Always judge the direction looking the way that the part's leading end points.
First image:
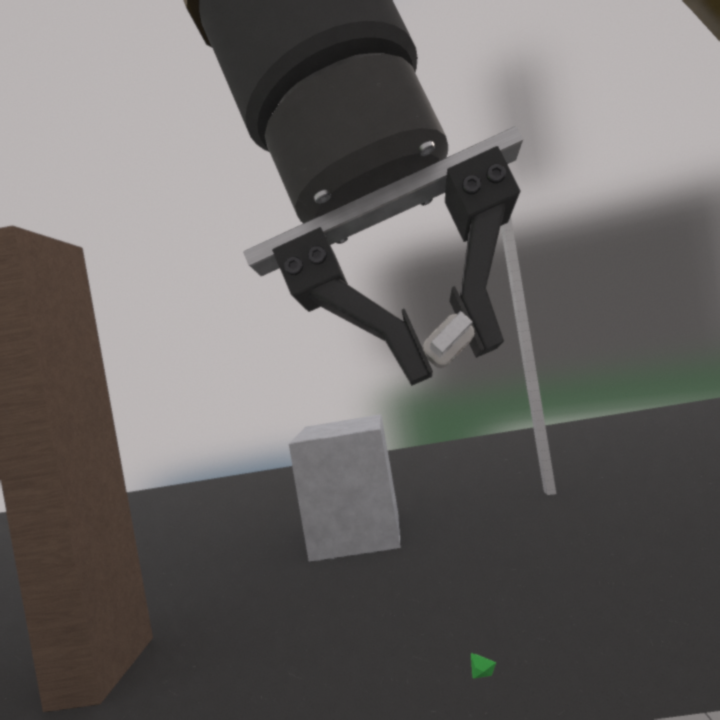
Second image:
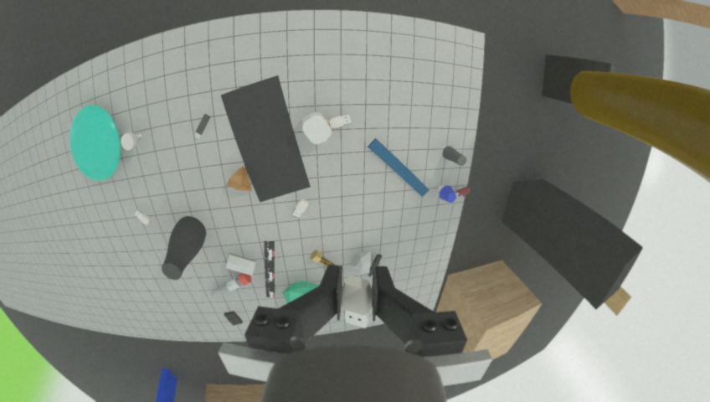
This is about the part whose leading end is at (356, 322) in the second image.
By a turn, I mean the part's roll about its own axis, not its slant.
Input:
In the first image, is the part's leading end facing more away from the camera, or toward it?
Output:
Toward
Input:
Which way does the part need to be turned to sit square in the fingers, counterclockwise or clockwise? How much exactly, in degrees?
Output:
22° counterclockwise
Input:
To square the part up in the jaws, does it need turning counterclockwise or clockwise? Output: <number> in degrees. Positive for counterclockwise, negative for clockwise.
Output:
22
